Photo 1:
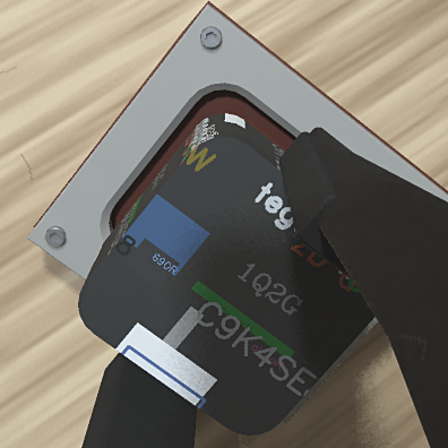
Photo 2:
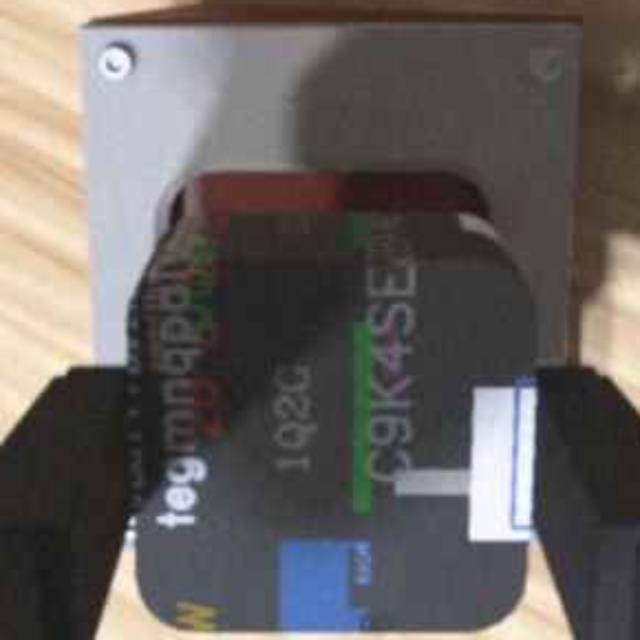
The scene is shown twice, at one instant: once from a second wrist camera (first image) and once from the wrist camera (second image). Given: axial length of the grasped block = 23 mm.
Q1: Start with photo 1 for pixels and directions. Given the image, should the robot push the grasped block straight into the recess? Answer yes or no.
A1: Yes. It's lined up and straight, so push it straight in.
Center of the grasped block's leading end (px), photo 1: (236, 250)
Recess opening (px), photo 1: (234, 216)
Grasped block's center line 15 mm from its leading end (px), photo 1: (236, 276)
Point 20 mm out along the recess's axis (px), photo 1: (234, 244)
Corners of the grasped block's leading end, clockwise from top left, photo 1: (217, 99), (390, 233), (253, 389), (83, 267)
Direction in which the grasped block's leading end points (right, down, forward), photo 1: [0.00, -0.22, 0.98]
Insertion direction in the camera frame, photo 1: [0.00, -0.22, 0.98]
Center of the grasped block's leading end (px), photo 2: (329, 383)
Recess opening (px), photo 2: (329, 330)
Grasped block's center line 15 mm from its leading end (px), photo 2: (331, 426)
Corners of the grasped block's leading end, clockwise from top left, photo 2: (148, 213), (511, 213), (499, 544), (159, 544)
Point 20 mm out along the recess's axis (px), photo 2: (331, 375)
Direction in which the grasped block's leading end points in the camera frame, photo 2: [0.00, -0.23, 0.97]
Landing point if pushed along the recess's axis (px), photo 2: (328, 329)
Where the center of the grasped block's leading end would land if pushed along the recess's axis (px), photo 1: (235, 216)
